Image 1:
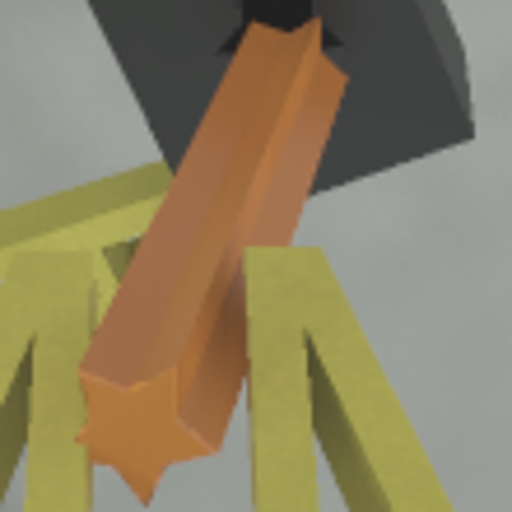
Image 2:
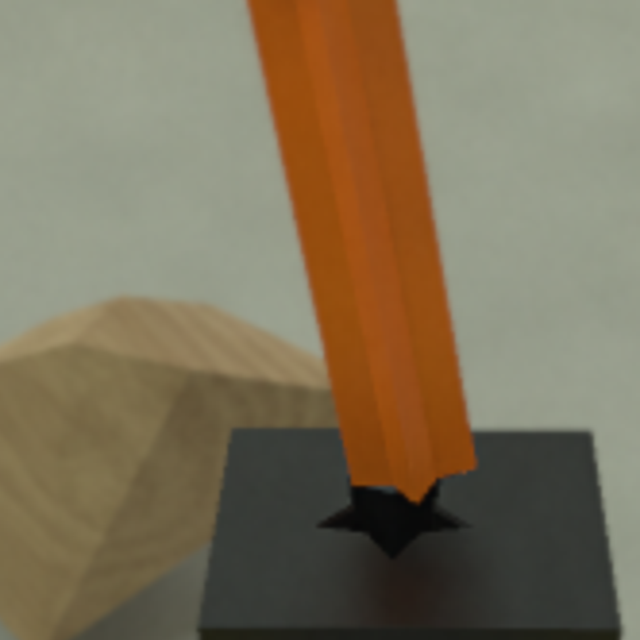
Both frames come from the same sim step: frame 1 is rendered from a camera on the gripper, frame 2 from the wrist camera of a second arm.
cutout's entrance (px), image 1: (278, 32)
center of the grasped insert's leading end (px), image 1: (291, 63)
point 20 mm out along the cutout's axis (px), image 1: (271, 151)
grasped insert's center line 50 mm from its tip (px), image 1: (174, 339)
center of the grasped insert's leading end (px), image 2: (414, 467)
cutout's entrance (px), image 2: (393, 512)
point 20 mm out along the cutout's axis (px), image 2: (393, 255)
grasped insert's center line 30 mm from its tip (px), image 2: (337, 70)
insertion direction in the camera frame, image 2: [-0.01, 0.86, 0.51]
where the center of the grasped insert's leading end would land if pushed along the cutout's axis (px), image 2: (414, 507)
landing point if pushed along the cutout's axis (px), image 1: (292, 44)
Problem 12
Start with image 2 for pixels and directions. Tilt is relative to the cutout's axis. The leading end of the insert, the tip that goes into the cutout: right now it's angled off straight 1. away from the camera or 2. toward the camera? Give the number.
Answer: 1
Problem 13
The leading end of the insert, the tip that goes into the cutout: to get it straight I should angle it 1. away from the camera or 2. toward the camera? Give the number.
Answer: 2
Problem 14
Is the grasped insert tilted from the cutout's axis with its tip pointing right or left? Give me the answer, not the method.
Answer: right
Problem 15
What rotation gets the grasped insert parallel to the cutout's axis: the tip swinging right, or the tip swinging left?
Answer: left
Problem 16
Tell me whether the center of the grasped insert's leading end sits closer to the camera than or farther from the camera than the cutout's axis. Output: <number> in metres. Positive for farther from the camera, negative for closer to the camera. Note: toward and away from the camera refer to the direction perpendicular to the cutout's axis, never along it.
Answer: 0.0006
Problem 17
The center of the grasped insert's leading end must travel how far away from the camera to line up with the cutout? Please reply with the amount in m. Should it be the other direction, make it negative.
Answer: -0.0006
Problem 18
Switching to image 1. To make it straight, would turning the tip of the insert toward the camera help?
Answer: Yes
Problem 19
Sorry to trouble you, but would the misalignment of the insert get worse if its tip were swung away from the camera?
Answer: Yes
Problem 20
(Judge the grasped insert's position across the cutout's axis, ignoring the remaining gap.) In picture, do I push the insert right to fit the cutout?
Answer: No
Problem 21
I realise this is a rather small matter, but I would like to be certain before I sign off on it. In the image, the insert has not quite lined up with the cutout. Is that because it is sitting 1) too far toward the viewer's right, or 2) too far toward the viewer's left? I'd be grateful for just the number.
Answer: 1
